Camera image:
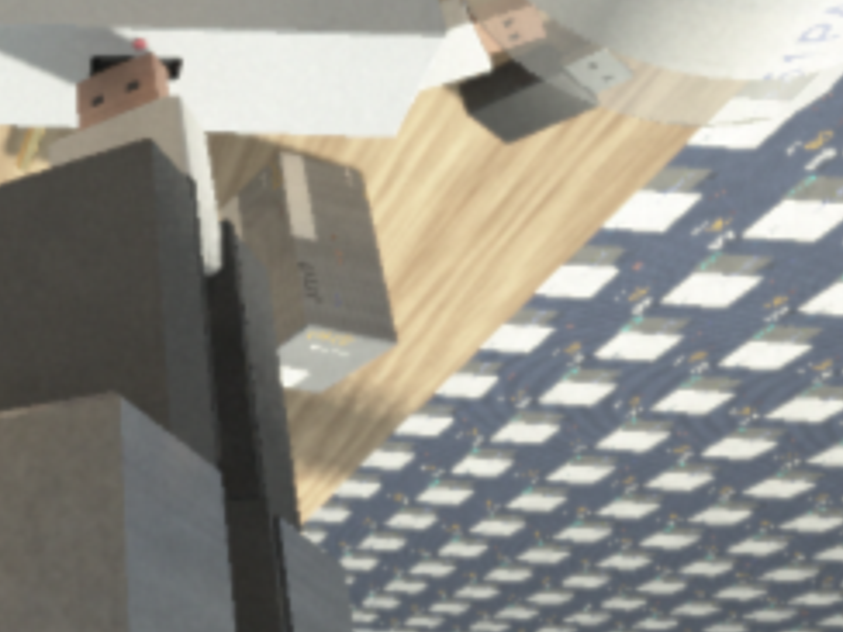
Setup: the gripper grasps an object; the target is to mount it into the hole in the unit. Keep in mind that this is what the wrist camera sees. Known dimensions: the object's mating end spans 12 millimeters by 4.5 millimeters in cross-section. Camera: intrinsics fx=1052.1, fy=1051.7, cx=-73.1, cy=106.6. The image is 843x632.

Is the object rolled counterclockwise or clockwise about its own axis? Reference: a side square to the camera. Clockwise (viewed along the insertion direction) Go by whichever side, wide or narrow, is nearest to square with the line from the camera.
counterclockwise
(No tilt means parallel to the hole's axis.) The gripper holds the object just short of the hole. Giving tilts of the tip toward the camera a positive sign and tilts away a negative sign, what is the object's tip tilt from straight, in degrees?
-9.9°
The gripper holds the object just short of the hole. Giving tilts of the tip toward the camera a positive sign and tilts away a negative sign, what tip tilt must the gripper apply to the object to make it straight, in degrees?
+9.9°
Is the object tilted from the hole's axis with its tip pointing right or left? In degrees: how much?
1.4° left
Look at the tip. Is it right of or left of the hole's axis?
left
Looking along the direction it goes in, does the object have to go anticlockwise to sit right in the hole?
No
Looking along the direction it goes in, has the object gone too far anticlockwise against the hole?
Yes
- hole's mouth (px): (135, 68)
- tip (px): (120, 76)
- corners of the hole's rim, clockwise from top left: (91, 55), (184, 57), (178, 80), (88, 78)
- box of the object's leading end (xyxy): [74, 49, 167, 102]
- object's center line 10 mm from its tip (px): (124, 126)
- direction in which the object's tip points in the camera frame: [0.08, -0.68, 0.73]
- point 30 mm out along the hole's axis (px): (146, 257)
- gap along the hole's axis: 1.0 mm
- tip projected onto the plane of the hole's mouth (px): (120, 71)
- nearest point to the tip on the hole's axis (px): (135, 73)
